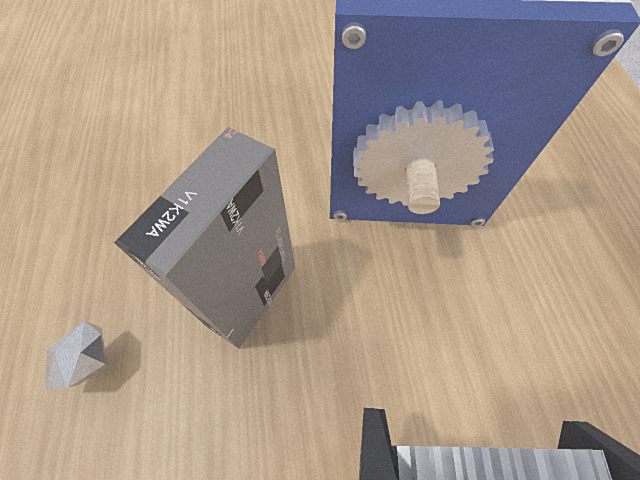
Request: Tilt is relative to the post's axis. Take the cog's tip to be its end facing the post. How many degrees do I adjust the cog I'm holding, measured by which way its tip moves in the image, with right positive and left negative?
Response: 3°
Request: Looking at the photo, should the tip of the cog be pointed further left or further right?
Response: It should be pointed further right.
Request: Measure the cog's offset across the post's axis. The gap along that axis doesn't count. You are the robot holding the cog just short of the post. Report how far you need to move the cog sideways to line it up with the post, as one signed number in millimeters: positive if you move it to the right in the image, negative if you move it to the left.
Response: -10 mm
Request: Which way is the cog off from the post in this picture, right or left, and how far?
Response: Right, 10 mm
